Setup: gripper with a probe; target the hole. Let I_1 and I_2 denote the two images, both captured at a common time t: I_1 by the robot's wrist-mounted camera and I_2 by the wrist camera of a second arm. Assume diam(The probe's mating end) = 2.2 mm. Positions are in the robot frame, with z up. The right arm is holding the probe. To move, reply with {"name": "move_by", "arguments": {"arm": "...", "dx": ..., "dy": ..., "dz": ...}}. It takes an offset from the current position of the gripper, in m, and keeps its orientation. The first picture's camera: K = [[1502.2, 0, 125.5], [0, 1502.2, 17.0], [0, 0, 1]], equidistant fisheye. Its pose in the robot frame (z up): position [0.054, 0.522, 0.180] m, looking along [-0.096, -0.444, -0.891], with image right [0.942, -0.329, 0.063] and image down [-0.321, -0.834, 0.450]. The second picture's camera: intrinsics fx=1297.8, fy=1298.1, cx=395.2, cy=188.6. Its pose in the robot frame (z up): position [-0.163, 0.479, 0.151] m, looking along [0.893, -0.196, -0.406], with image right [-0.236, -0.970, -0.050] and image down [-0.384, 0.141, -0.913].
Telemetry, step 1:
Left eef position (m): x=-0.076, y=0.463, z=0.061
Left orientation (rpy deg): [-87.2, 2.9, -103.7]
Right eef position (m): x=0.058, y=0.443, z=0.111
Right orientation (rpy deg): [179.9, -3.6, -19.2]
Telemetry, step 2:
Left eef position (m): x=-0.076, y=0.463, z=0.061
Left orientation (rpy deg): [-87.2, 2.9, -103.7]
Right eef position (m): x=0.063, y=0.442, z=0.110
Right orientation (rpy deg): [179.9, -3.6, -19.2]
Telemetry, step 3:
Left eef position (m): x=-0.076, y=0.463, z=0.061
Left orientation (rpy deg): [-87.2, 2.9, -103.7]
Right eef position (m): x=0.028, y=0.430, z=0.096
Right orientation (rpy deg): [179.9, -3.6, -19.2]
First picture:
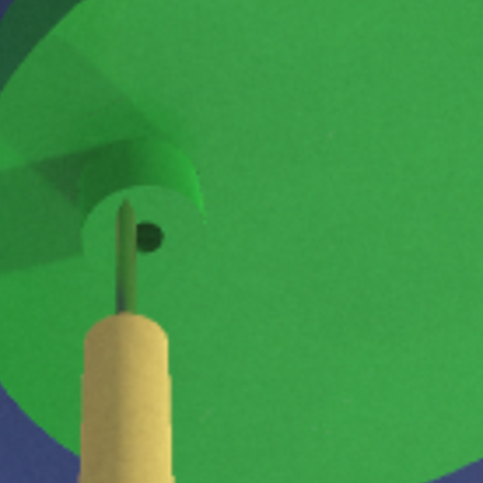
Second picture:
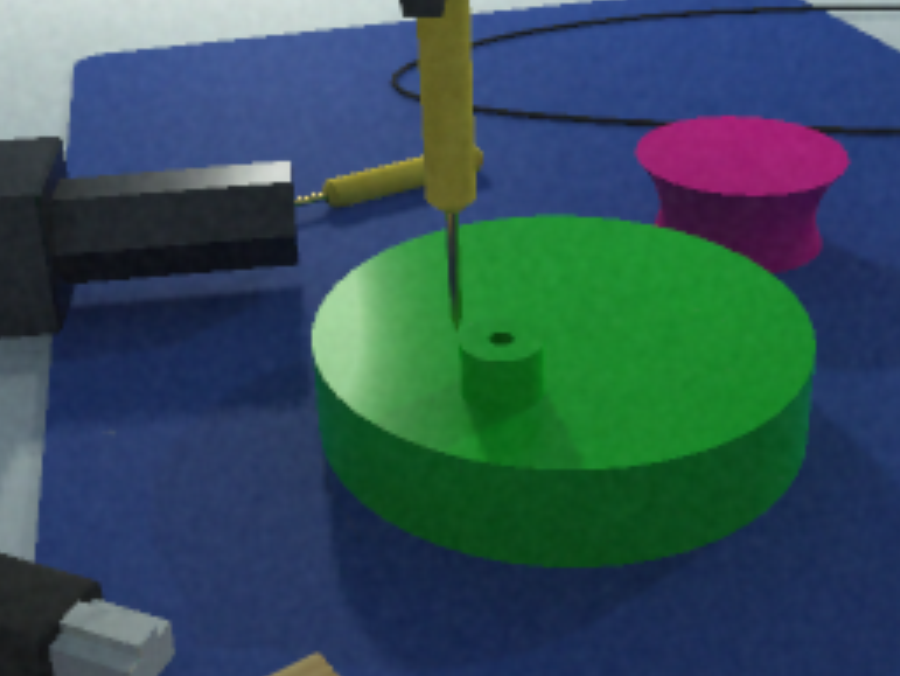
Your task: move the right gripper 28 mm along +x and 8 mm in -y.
{"name": "move_by", "arguments": {"arm": "right", "dx": 0.028, "dy": -0.008, "dz": 0.000}}
